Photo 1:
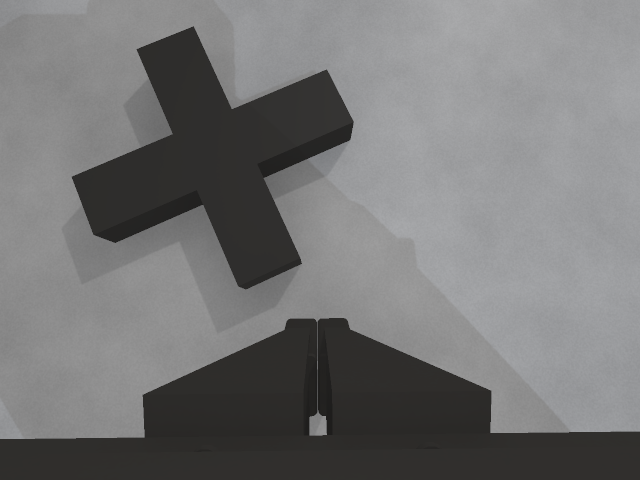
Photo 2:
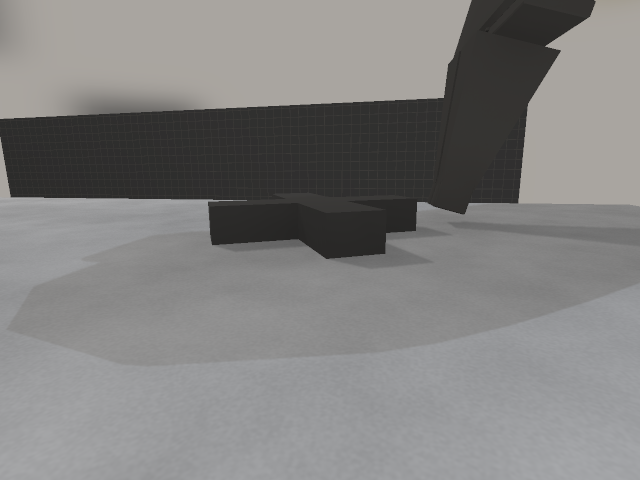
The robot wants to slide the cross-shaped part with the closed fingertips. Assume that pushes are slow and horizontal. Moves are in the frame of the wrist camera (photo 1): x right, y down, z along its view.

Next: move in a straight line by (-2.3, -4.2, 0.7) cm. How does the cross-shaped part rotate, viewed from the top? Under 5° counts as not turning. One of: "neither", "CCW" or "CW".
neither

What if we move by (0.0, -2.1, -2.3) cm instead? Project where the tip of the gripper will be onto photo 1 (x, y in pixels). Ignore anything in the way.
(316, 292)

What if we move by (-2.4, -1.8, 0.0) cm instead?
(250, 291)

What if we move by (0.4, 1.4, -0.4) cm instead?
(329, 384)

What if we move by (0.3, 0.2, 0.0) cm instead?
(326, 347)

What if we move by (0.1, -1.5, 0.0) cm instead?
(321, 300)
